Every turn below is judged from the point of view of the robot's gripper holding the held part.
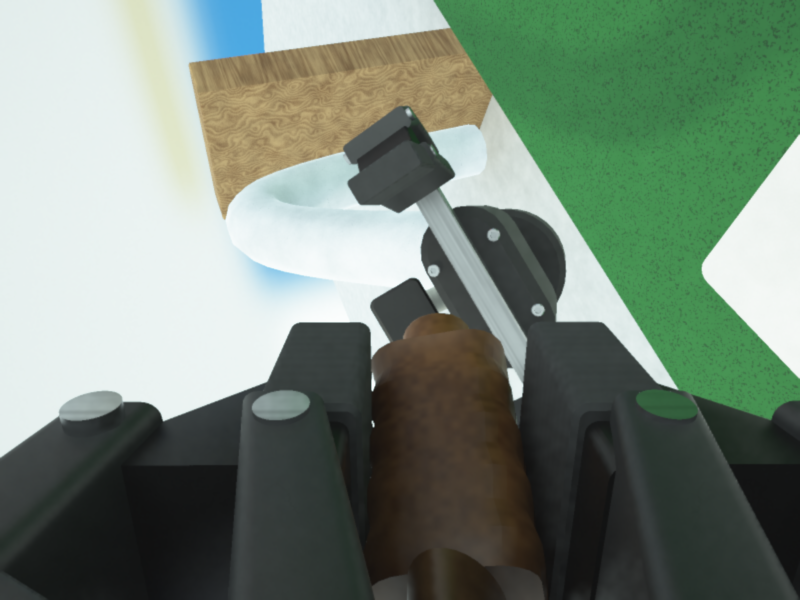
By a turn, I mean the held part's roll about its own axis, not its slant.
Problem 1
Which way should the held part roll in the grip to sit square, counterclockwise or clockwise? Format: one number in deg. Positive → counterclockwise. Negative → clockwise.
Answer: -13
